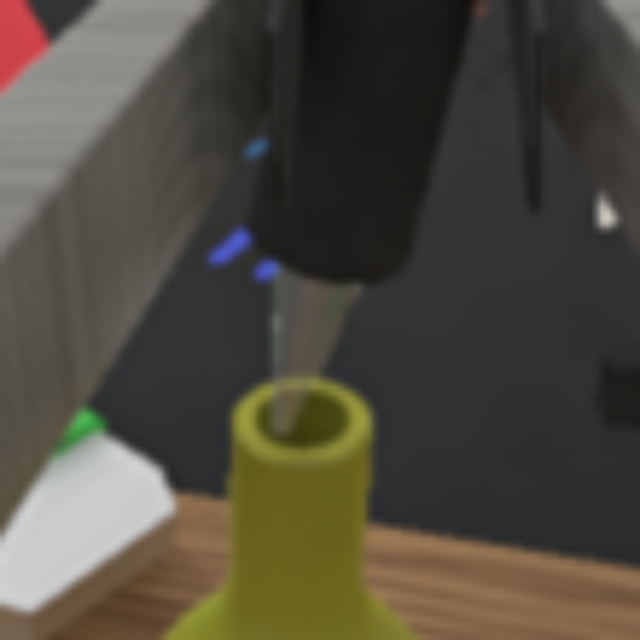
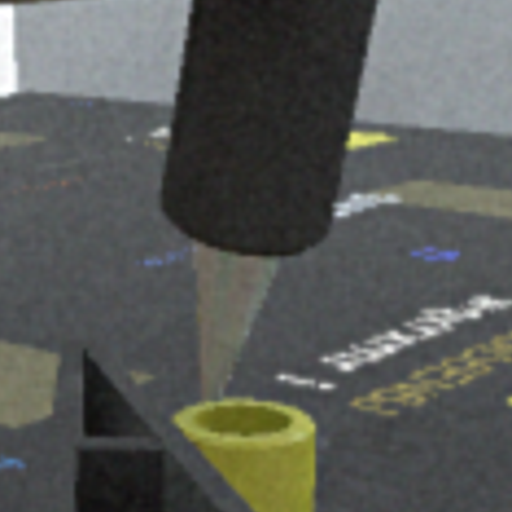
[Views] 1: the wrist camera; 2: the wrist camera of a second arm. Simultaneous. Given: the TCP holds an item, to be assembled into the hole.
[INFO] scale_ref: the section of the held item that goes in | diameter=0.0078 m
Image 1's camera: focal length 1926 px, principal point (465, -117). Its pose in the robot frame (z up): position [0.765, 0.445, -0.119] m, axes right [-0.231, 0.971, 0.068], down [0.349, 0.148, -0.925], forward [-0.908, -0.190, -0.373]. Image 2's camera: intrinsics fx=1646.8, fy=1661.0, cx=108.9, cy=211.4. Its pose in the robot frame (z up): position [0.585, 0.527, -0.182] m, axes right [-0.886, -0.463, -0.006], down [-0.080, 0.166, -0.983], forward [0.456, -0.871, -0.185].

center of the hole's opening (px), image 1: (302, 418)
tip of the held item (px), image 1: (279, 429)
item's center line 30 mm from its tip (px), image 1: (365, 92)
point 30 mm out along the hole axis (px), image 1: (316, 106)
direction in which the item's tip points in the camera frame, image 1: [-0.25, 0.95, 0.18]
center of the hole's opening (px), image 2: (242, 419)
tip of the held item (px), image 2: (210, 398)
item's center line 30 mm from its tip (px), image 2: (273, 55)
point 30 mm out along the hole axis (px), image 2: (246, 50)
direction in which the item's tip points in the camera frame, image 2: [-0.14, 0.91, 0.40]
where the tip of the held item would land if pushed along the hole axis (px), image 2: (210, 411)
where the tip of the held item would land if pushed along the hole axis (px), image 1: (279, 440)
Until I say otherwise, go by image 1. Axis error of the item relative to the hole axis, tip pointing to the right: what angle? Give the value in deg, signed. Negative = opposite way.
-11.0
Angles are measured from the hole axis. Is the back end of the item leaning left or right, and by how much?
Right, 11.0°
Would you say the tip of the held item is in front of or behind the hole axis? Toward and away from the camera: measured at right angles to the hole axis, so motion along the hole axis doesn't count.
in front
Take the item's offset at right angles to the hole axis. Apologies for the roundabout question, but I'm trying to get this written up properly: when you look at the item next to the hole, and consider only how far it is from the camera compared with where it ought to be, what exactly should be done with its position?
Move it farther from the camera
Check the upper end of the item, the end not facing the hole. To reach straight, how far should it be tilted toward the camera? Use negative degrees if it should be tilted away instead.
10.7°
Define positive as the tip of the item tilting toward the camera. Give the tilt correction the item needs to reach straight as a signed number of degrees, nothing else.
-10.7
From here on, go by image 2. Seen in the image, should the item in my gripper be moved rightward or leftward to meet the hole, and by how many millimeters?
Rightward, 2.7 mm
